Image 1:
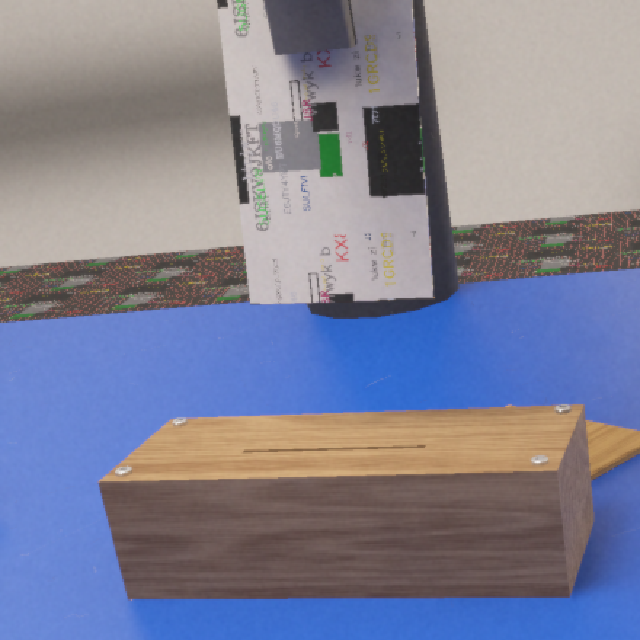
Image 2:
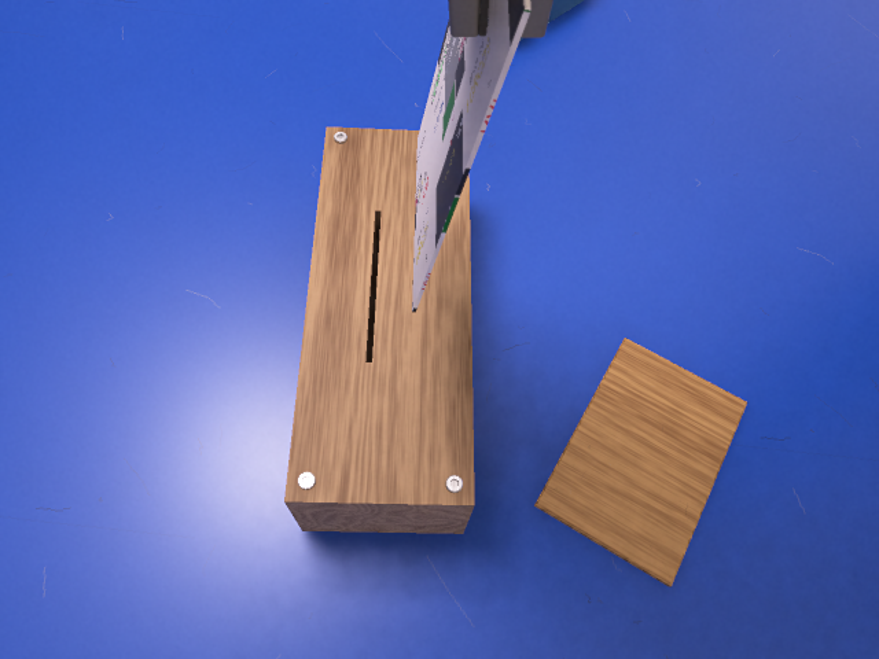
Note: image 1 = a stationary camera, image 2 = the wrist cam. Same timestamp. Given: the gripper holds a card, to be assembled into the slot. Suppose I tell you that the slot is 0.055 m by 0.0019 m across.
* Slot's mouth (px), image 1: (332, 449)
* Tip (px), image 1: (341, 301)
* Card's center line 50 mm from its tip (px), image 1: (324, 116)
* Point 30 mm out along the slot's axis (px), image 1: (315, 348)
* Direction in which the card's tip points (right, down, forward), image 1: [0.06, 0.96, 0.27]
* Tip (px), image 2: (416, 220)
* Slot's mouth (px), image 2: (373, 282)
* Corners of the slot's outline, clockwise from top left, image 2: (375, 211), (381, 212), (372, 361), (365, 360)
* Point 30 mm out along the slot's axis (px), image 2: (370, 224)
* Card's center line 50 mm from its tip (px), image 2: (462, 71)
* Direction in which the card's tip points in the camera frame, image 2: [-0.21, 0.44, 0.87]
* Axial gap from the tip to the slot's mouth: 40 mm
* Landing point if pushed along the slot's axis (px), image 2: (413, 297)
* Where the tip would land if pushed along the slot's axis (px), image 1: (362, 432)
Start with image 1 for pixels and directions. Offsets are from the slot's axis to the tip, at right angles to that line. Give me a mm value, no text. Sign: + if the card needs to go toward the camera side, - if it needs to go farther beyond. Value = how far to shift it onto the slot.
10
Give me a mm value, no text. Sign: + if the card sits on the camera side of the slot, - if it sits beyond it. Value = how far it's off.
-10
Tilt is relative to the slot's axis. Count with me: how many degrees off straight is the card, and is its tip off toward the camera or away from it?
8 degrees, toward the camera.
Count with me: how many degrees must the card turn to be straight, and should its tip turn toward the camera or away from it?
8 degrees, away from the camera.
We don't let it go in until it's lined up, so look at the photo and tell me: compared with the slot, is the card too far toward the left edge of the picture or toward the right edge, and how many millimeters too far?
Toward the right edge, 9 mm
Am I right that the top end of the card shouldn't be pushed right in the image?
Yes
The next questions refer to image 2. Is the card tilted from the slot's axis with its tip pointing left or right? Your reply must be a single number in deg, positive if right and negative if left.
-9
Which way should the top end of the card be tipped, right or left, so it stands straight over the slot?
It should be tipped left.
